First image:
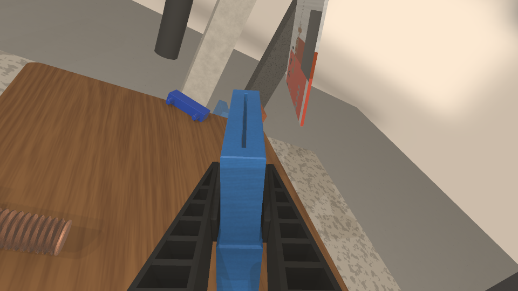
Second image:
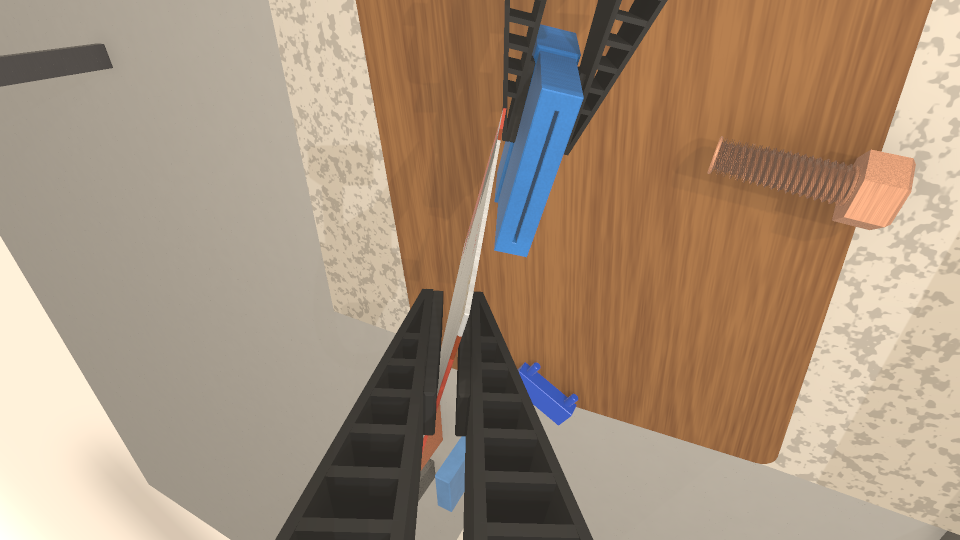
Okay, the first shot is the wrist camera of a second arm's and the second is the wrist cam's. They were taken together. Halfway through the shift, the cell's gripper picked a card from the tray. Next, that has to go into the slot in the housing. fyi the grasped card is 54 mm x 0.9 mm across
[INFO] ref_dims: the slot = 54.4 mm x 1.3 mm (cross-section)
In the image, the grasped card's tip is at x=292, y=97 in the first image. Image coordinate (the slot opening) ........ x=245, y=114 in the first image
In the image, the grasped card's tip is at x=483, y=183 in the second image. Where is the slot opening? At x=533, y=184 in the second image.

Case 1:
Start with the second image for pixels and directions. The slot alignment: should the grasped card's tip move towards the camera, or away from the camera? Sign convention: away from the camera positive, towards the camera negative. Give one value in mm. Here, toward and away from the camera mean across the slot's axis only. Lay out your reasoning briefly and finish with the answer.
The second image: leading end at x=483, y=183, slot at x=533, y=184
The first image: leading end at x=292, y=97, slot at x=245, y=114
Let g be the gap along the axis, d the offset away from the second image's camera, and s the offset to the right in the second image
s ≈ -17.1 mm
In the second image it looks -0.8 mm out along the axis: 0.52 g + 0.85 d + 0.08 s = -0.8
In the first image it looks 7.3 mm out along the axis: 0.93 g + 0.37 d - 0.07 s = 7.3
Solving: g = 8.3 mm, d = -4.4 mm
Final answer: 4.4

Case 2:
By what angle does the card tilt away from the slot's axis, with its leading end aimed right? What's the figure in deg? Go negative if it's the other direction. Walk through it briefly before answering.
Leading end at x=483, y=183
50 mm back along its center line: x=462, y=283
If it were straight, that would be at x=469, y=285
The difference has a component of 7.3 px left
At about 3.86 px/mm, that's 7.3 / 3.86 = 1.9 mm
Its tail end leans asin(1.9 / 50) = 2° that way, so its leading end points right
Final answer: 2

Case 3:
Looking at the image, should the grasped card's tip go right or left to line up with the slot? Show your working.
Leading end at x=483, y=183, slot at x=533, y=184
Gap along the axis ≈ 8.3 mm
Pushed straight in, it lands at x=484, y=170
Its miss has a component of 49.2 px left
Scale that way ≈ 2.87 px/mm
Offset = 49.2 / 2.87 = 17.1 mm
Final answer: Right

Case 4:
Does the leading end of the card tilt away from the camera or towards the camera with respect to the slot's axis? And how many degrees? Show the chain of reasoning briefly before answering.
If it were straight, the card would be seen about 32° from end-on
It's seen about 31° from end-on
Its tail end leans 32 - 31 = 1° towards the camera, so its leading end points away from the camera
Final answer: 1 degree away

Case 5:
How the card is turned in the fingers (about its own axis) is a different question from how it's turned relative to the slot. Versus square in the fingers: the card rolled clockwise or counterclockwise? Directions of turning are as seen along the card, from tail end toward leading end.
Clockwise

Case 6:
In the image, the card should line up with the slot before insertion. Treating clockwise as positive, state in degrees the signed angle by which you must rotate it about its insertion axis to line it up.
-2°

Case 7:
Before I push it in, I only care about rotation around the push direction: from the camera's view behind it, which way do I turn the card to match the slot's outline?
Counterclockwise
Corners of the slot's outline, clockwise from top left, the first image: x=244, y=94, x=247, y=94, x=246, y=145, x=241, y=145
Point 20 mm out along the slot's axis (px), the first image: x=247, y=62
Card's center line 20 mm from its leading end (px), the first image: x=301, y=42
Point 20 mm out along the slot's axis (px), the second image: x=533, y=217
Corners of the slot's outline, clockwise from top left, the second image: x=553, y=114, x=558, y=115, x=516, y=241, x=513, y=240
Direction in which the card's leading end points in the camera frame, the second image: [0.11, -0.65, 0.75]
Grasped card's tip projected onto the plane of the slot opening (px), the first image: x=289, y=117

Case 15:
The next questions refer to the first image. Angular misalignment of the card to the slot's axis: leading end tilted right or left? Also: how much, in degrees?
2 degrees left

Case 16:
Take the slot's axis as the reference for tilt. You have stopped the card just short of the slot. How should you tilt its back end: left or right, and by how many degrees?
Left, 2°
